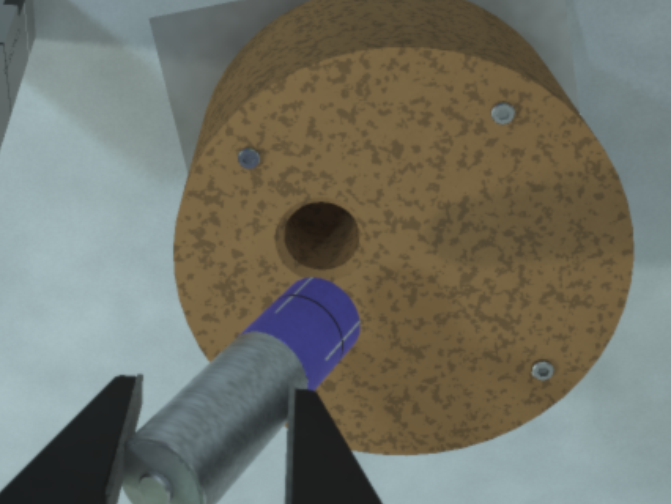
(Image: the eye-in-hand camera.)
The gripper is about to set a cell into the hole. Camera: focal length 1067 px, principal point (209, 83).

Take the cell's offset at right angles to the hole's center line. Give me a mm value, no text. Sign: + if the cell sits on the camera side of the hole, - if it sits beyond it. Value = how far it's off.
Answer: -0.8
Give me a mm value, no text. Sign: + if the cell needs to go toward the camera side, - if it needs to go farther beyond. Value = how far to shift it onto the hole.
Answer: 0.8
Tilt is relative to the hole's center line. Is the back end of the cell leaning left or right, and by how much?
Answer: Left, 26°
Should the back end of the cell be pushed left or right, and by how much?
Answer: Right, 26°
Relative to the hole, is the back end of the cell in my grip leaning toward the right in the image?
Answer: No
